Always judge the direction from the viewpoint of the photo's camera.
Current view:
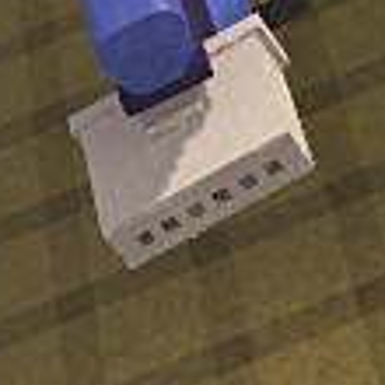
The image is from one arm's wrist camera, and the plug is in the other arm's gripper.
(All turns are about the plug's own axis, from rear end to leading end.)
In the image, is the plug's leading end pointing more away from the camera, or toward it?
Toward

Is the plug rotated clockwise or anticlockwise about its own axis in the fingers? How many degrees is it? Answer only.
Anticlockwise, 5 deg

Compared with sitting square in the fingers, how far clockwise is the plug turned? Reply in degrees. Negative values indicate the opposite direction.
-5
